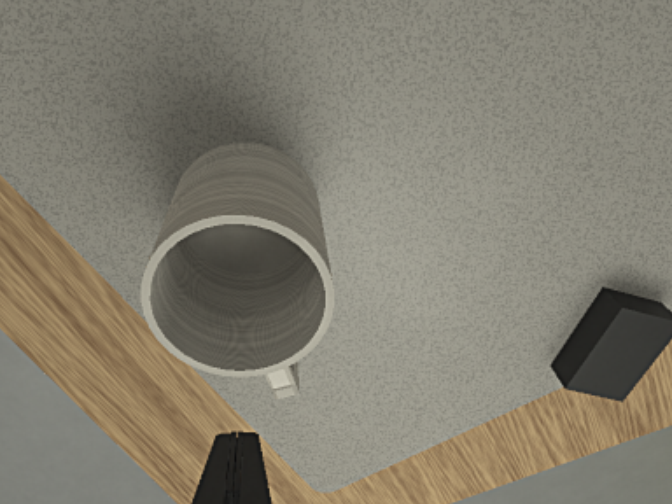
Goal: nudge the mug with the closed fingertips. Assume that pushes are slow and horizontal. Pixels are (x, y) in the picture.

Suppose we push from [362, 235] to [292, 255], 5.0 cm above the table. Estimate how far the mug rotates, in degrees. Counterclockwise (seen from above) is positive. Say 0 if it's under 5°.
0
